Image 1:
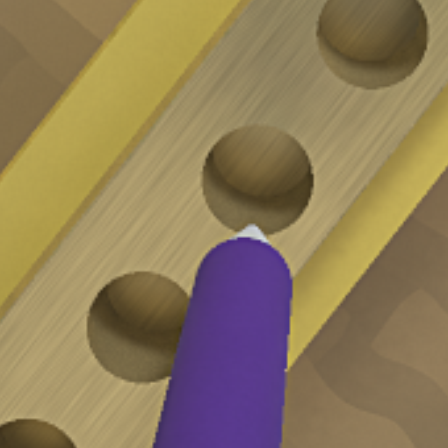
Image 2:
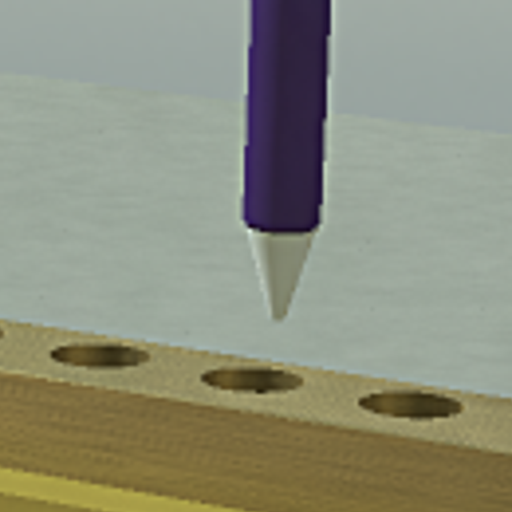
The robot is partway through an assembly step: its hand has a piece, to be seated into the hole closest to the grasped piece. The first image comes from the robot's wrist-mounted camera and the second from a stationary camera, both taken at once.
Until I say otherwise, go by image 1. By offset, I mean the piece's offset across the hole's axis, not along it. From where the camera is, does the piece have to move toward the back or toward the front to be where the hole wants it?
front

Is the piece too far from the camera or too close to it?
Too far from the camera, by 3.7 mm.

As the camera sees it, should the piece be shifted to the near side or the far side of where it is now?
the near side
